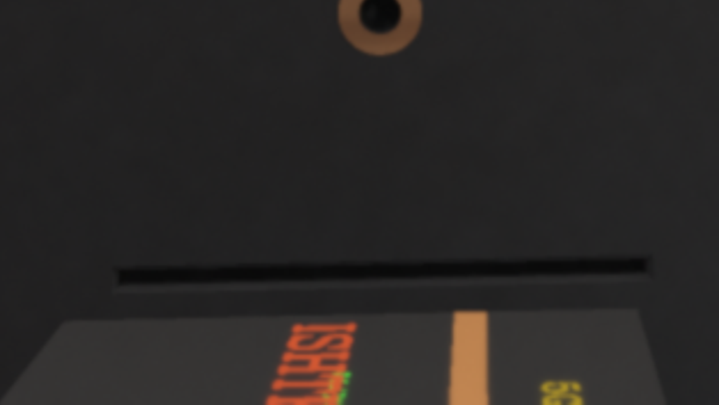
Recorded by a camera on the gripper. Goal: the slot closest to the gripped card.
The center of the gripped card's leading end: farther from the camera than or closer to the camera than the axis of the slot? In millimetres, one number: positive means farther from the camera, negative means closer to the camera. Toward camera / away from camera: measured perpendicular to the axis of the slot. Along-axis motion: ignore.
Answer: 1
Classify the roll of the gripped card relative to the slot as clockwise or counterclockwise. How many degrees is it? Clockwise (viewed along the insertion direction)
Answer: 0°
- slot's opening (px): (383, 273)
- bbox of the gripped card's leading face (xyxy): [79, 308, 622, 329]
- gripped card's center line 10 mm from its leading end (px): (342, 356)
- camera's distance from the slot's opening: 17.1 cm
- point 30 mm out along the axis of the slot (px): (362, 381)
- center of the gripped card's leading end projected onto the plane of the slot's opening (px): (362, 274)
